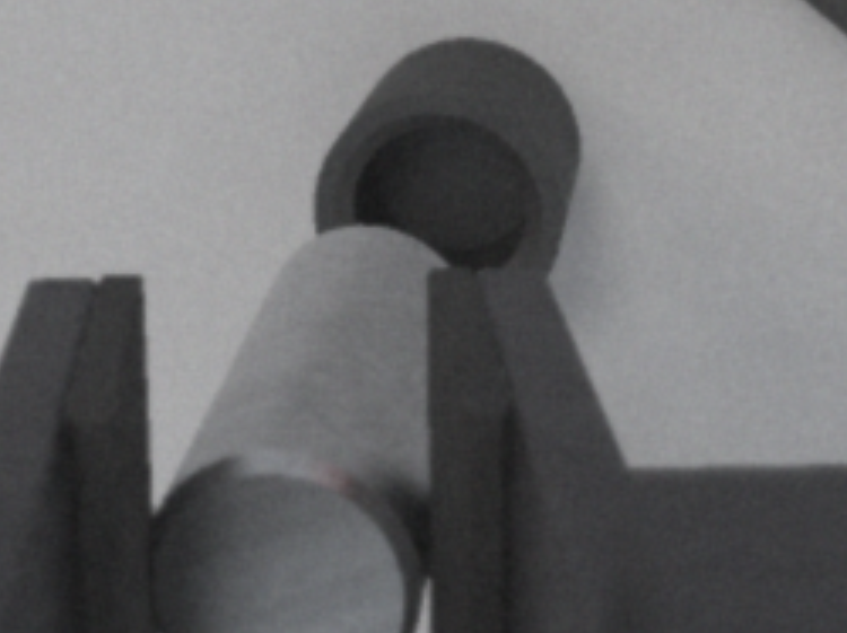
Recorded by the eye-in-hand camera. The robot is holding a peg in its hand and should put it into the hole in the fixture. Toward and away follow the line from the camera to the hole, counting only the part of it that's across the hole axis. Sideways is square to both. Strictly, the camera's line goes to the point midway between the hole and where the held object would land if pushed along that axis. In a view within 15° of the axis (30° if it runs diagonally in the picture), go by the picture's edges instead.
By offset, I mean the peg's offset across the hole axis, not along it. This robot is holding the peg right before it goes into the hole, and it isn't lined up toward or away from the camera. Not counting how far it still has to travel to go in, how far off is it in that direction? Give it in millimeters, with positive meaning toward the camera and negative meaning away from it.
+2.6 mm
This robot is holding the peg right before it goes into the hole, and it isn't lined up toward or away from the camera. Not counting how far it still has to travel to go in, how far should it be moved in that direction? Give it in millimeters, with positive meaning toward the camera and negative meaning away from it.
-2.6 mm
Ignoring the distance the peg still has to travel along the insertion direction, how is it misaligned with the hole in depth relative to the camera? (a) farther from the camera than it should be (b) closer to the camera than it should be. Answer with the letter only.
b
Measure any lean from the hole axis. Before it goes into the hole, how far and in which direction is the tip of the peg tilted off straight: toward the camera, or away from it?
2° away from the camera
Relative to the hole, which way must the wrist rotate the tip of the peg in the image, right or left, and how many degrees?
Right, 3 degrees
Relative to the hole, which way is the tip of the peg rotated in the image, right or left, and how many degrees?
Left, 3 degrees
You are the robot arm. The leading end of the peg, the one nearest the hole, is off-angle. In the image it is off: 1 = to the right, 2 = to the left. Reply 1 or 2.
2
